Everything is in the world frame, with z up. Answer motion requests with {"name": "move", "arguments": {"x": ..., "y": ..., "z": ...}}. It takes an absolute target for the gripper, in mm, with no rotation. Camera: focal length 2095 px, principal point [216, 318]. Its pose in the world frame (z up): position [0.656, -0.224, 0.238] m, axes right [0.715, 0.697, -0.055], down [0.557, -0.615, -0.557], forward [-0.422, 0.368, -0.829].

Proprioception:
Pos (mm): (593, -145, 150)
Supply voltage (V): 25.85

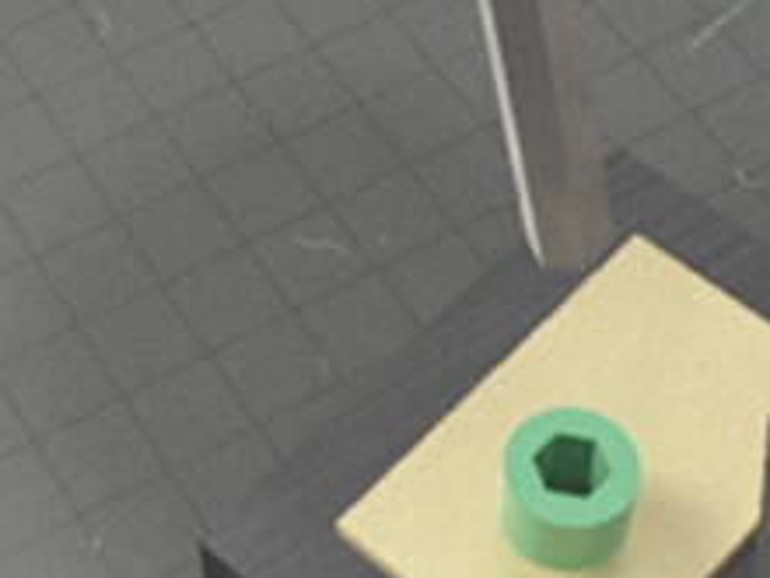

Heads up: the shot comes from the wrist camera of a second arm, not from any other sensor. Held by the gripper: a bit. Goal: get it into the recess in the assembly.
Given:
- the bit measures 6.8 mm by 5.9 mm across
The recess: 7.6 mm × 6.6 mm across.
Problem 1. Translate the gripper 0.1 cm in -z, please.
{"name": "move", "arguments": {"x": 593, "y": -145, "z": 149}}
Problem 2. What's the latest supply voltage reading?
25.85 V
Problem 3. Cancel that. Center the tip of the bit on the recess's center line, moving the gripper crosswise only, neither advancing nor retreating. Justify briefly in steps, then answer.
Now at (593, -145, 150)
Move by (1, 3, 0)
x: 593 + 1 = 594
y: -145 + 3 = -142
z: 150 + 0 = 150
Answer: {"name": "move", "arguments": {"x": 594, "y": -142, "z": 150}}
